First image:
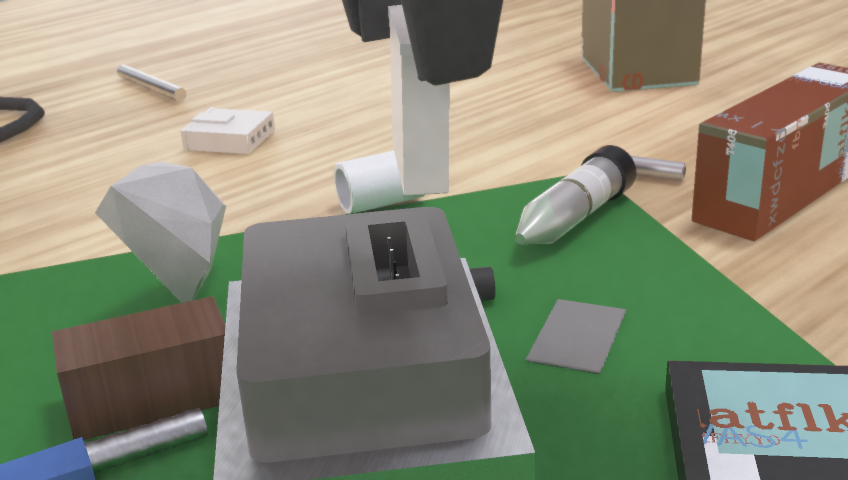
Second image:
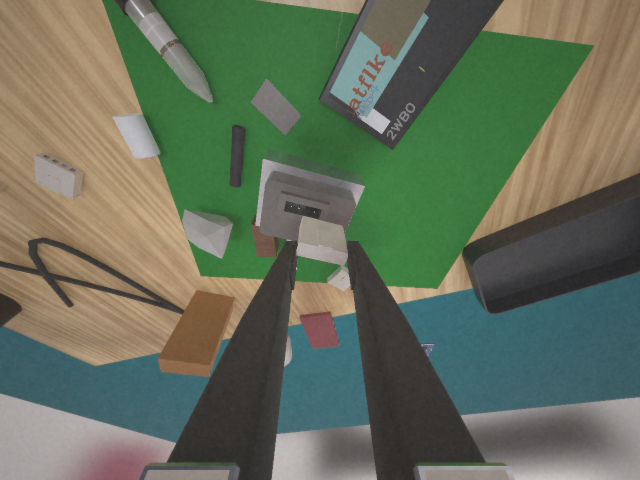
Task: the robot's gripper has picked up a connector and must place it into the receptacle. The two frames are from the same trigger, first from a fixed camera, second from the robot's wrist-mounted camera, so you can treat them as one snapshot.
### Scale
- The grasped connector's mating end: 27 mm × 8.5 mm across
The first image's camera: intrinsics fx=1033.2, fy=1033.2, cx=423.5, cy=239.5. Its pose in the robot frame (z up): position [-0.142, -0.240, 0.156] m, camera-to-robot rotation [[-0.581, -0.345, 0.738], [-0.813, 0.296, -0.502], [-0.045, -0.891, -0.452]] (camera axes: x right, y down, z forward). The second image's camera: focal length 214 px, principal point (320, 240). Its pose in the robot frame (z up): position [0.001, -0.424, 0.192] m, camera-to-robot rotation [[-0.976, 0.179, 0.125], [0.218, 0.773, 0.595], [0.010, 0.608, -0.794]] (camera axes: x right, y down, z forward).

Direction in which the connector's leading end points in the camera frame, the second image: [-0.02, -0.58, 0.82]

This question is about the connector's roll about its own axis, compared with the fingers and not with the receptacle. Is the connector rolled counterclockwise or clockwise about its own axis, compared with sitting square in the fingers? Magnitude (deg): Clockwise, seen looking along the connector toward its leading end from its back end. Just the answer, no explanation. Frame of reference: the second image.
17 deg clockwise
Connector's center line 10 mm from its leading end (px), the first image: (418, 120)
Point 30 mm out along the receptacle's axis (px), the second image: (300, 233)

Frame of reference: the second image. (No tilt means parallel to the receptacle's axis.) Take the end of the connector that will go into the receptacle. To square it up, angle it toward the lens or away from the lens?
Toward the lens

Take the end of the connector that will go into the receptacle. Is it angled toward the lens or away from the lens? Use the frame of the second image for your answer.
Away from the lens
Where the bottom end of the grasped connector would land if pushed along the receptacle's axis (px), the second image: (320, 207)
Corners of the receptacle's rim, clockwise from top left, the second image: (285, 200), (322, 209), (318, 219), (283, 211)

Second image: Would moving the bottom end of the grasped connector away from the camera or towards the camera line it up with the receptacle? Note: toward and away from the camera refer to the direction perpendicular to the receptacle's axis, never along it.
Away

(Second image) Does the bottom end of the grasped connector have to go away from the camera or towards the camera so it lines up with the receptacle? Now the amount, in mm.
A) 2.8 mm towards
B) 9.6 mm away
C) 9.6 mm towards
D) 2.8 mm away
D
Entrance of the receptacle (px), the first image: (392, 249)
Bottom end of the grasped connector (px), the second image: (321, 226)
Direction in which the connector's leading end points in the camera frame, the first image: [0.01, 0.89, 0.45]
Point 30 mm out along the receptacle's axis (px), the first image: (384, 121)
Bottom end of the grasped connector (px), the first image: (419, 167)

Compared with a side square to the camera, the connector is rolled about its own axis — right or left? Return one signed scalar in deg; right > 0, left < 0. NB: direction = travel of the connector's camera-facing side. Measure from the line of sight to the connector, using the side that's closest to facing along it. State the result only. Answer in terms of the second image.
19
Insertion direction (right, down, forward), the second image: [-0.01, -0.61, 0.79]
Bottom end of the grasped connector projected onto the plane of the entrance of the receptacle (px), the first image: (424, 273)
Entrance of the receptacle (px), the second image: (302, 210)
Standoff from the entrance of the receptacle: 24.2 mm

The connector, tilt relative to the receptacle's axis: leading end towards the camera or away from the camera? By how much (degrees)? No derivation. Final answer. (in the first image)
0 deg

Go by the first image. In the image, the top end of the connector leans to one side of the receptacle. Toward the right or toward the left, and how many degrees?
Toward the right, 2°

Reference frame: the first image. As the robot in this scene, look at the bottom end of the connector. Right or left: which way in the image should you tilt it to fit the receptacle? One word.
right
